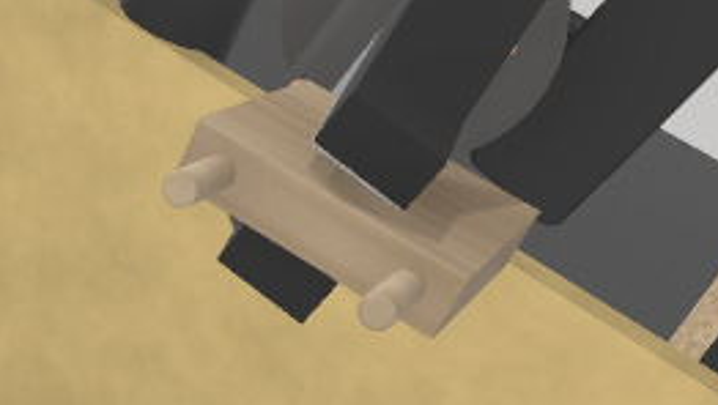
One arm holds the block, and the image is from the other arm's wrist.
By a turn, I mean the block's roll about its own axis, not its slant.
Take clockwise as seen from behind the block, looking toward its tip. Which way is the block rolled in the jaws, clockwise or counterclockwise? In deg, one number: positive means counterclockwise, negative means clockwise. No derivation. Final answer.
-12

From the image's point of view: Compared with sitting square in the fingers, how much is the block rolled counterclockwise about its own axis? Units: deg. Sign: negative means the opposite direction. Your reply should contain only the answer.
12
